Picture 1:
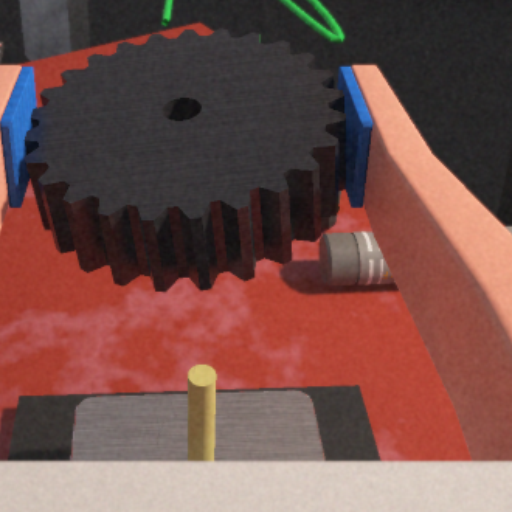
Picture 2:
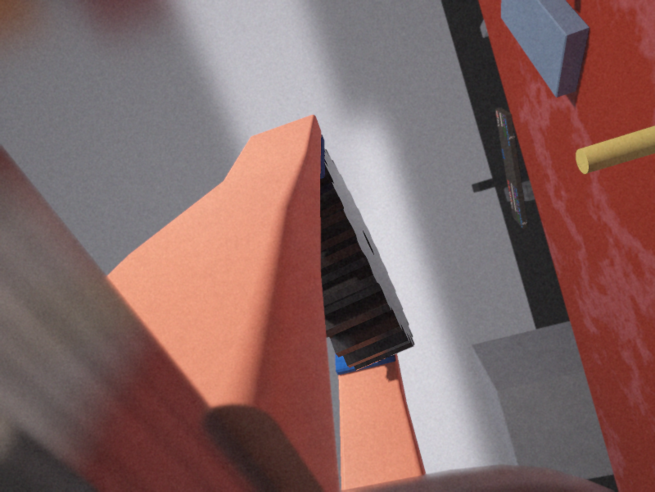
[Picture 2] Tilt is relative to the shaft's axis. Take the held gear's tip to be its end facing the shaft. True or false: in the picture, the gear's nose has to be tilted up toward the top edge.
False

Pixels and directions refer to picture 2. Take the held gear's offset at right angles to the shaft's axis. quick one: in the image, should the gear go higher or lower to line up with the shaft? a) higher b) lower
a

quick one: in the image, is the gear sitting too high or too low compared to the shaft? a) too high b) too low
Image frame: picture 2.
b

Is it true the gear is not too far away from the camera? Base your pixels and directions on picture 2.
Yes

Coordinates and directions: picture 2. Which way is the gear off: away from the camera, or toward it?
toward

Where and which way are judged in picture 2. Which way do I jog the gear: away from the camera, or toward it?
away
